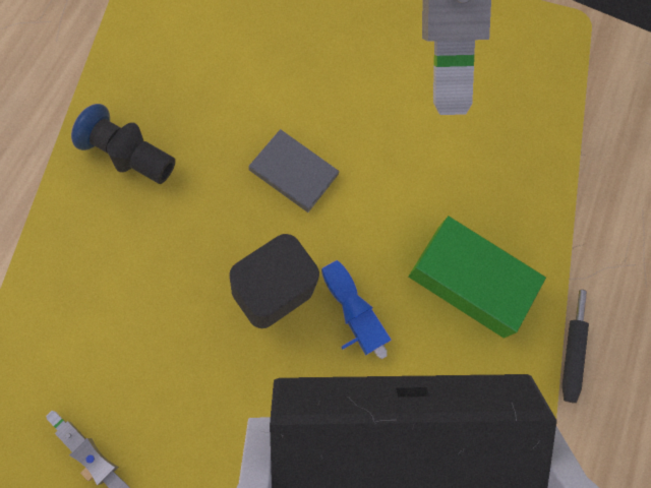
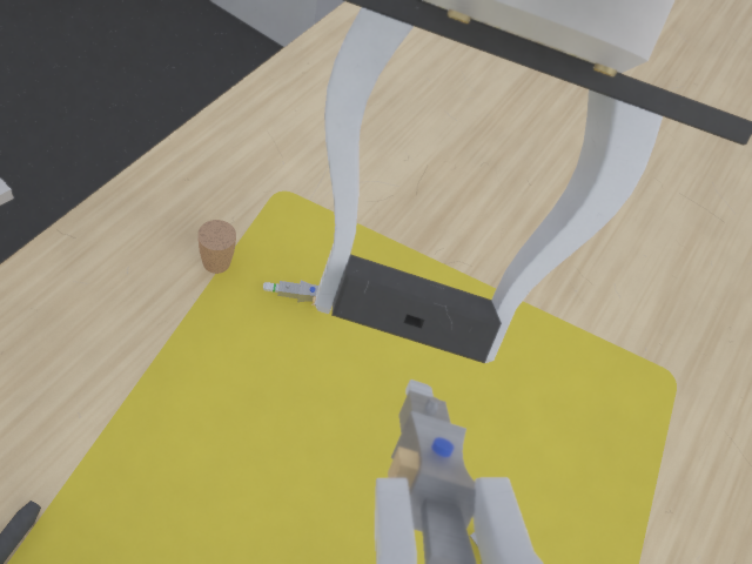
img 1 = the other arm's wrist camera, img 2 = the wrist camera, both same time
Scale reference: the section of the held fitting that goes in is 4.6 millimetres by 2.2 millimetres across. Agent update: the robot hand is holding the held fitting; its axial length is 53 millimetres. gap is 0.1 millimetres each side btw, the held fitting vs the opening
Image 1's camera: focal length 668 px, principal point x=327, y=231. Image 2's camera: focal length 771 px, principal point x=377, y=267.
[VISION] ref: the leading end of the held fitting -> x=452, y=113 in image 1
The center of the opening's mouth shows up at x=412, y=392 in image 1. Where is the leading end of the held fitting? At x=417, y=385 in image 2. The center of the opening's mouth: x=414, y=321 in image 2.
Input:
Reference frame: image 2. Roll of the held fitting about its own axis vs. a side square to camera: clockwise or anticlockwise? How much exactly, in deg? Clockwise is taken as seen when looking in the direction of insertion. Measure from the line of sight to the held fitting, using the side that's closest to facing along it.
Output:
31° clockwise

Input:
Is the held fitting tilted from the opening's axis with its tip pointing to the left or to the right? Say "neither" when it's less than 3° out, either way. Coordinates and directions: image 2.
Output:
neither

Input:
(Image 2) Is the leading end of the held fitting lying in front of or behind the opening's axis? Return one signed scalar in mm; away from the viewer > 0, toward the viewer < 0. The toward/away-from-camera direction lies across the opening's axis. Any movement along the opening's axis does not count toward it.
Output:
-3.8

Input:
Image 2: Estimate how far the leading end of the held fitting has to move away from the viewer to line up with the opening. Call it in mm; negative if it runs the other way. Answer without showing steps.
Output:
3.8

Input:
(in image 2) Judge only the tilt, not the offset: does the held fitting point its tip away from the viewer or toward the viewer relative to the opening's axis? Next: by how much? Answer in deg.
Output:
1° toward

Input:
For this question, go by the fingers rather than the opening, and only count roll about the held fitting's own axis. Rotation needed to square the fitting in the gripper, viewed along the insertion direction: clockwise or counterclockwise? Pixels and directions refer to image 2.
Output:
Counterclockwise

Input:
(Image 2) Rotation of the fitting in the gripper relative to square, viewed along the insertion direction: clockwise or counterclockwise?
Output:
Clockwise
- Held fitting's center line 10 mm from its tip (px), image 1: x=454, y=31
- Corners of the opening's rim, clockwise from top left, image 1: x=395, y=387, x=426, y=387, x=429, y=396, x=397, y=397
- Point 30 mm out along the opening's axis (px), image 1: x=421, y=205
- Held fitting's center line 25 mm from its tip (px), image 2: x=430, y=454
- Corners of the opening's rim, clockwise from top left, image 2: x=406, y=314, x=424, y=319, x=421, y=328, x=403, y=322
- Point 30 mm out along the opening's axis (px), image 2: x=421, y=372
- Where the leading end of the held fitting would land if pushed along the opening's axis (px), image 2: x=407, y=308
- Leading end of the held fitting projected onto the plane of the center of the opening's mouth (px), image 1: x=433, y=402

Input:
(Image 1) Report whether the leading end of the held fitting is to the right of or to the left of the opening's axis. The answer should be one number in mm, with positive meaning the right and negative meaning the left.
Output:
3.3

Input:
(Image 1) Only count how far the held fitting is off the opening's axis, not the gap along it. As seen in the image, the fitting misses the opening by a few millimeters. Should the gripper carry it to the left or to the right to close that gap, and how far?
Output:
To the left, 3.3 mm
